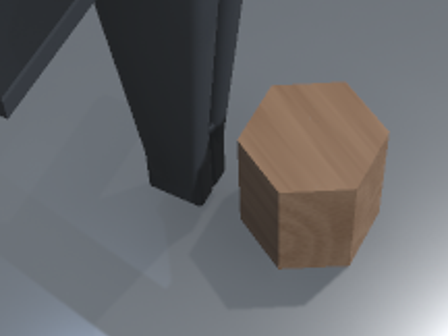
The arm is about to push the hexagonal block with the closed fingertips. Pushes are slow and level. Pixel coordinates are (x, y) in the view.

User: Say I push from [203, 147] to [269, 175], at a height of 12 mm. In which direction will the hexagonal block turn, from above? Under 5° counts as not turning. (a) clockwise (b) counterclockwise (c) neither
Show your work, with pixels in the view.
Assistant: In the view, it goes mostly right.
The center of mass is at [311, 177]. Projected to the push's height, it's at [310, 192].
The push's line passes through the center of mass.
Pushing right, through the center of mass, slides it with almost no turn.
Answer: c
